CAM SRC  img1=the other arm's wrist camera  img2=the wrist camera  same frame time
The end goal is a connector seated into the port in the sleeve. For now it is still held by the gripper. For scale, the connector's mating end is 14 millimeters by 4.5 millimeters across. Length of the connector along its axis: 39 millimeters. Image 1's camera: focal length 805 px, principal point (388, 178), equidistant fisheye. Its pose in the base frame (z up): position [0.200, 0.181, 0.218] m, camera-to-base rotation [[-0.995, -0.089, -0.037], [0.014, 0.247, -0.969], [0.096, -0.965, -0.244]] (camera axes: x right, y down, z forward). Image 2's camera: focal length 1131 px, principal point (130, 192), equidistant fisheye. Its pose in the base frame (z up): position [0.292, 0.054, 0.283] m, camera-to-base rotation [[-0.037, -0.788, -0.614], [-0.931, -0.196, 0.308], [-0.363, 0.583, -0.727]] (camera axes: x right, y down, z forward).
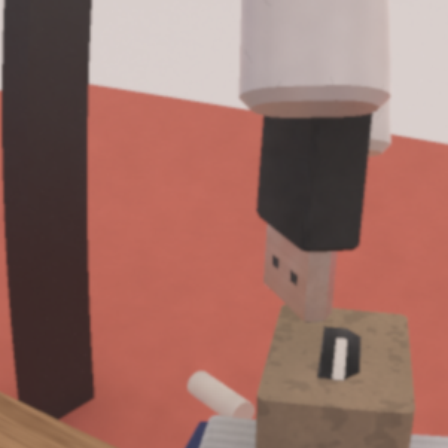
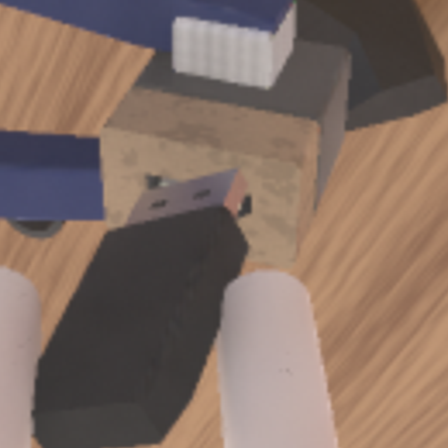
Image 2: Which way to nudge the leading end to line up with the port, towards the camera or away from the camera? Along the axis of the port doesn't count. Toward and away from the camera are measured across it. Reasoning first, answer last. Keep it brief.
Image 2: leading end at (197, 192), port at (197, 199)
Image 1: leading end at (299, 301), port at (340, 352)
Let g be the gap along the axis, d the offset away from image 2's camera, and s the offset to the right in image 2
s ≈ -0.4 mm
In image 2 it looks -0.7 mm out along the axis: 0.67 g + 0.74 d = -0.7
In image 1 it looks 5.8 mm out along the axis: 0.89 g - 0.17 d + 0.42 s = 5.8
Solving: g = 5.6 mm, d = -6.0 mm
Final answer: Away
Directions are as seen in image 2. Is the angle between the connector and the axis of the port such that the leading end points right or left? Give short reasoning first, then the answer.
Leading end at (197, 192)
30 mm back along its center line: (120, 364)
If it were straight, that would be at (105, 360)
The difference has a component of 14.0 px right
At about 9.52 px/mm, that's 14.0 / 9.52 = 1.5 mm
Its rear end leans asin(1.5 / 30) = 3° that way, so its leading end points left
Final answer: Left
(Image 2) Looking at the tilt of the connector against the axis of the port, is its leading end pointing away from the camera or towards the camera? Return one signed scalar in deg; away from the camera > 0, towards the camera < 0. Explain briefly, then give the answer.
If it were straight, the connector would be seen about 42° from end-on
It's seen about 41° from end-on
Its rear end leans 42 - 41 = 1° towards the camera, so its leading end points away from the camera
Final answer: 1
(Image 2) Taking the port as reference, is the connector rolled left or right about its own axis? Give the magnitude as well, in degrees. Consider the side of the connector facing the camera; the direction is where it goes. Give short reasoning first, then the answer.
Across its leading end, its midline runs from (189, 178) to (205, 206)
Matched to the port, that would run from (197, 178) to (197, 207)
So it's rolled about 27° left
Final answer: 27° left
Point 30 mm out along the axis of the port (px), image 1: (363, 113)
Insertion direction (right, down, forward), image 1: [-0.10, 0.96, 0.24]
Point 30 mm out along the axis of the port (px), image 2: (111, 357)
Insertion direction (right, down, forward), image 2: [0.36, -0.59, 0.72]
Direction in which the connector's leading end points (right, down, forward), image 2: [0.31, -0.60, 0.74]
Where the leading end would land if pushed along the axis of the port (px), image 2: (211, 167)
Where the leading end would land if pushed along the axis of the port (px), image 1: (296, 341)
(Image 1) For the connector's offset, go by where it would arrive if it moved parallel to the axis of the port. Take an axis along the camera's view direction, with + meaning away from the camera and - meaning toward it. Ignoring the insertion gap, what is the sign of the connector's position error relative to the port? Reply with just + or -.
+
